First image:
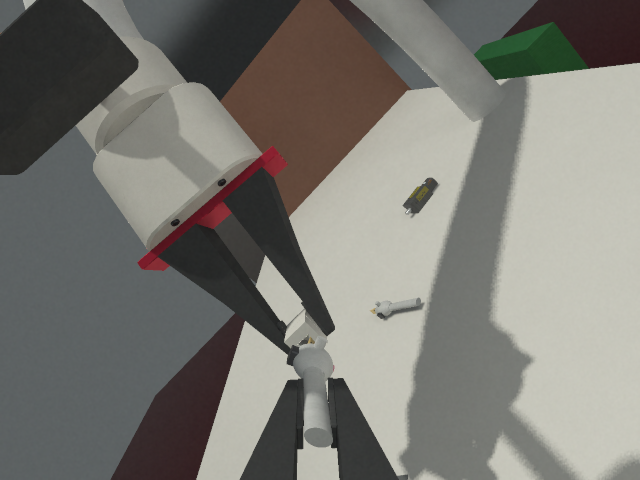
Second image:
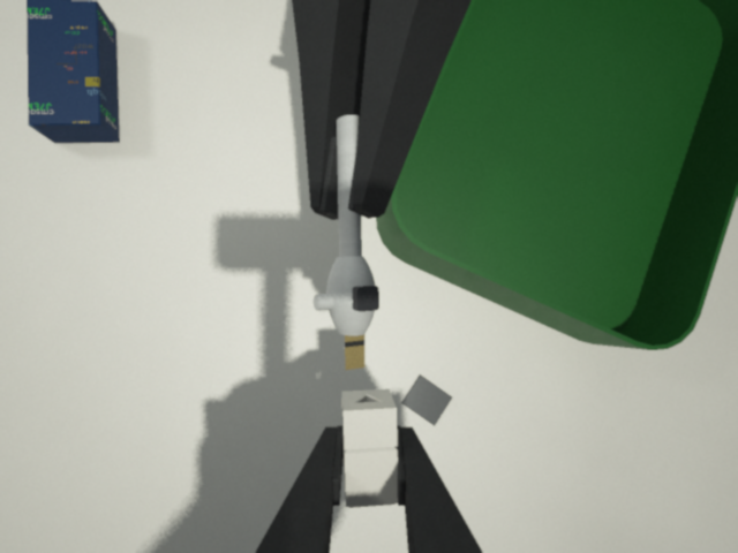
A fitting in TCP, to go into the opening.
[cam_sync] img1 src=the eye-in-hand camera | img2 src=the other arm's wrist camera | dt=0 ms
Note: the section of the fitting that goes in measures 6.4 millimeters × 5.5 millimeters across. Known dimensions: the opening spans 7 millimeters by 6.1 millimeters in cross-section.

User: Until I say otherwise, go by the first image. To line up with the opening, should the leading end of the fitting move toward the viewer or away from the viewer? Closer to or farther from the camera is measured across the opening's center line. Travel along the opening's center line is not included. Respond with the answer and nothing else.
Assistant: Away

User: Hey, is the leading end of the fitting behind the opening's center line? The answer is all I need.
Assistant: No
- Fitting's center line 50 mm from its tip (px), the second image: (349, 194)
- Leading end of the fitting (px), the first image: (311, 343)
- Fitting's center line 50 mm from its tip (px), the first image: (315, 399)
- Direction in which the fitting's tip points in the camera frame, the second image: [0.02, 1.00, 0.04]
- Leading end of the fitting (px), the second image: (352, 367)

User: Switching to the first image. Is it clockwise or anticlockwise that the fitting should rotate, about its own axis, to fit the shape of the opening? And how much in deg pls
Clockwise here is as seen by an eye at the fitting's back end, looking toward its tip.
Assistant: Clockwise, 23°

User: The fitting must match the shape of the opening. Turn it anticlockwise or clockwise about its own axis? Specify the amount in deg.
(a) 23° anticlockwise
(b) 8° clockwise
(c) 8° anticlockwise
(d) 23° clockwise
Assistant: d

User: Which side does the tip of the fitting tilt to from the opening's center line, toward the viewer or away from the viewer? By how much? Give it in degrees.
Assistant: Toward, 2°

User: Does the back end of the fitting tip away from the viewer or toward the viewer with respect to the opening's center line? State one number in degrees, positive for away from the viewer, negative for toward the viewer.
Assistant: 2
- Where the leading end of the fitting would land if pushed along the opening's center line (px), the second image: (353, 400)
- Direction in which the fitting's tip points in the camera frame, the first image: [-0.05, -0.12, 0.99]

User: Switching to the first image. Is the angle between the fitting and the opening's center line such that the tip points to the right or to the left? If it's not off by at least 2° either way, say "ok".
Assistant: ok
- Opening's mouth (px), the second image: (367, 399)
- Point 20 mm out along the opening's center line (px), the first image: (305, 358)
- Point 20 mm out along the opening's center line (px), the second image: (365, 332)
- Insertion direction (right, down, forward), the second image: [0.02, 1.00, 0.08]
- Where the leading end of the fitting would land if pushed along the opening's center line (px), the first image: (311, 336)
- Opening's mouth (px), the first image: (305, 342)
